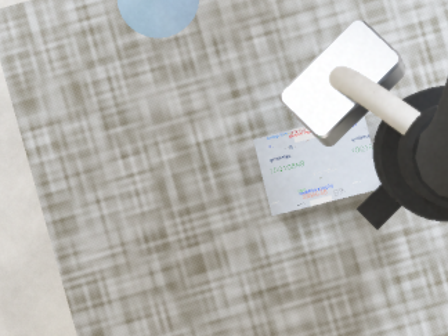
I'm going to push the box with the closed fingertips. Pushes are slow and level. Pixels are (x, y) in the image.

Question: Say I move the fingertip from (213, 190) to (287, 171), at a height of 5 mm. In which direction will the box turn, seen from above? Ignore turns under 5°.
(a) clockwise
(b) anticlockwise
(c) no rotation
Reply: c
